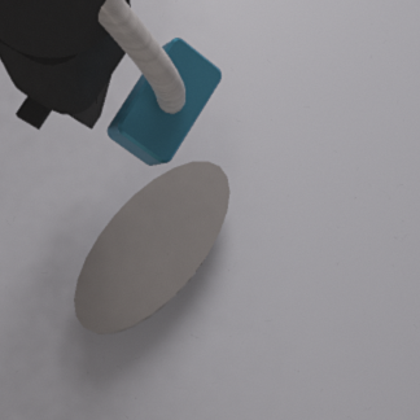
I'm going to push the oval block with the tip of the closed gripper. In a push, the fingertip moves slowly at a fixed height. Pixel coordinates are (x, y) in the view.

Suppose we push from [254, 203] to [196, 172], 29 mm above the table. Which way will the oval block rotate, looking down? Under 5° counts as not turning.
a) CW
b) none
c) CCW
c
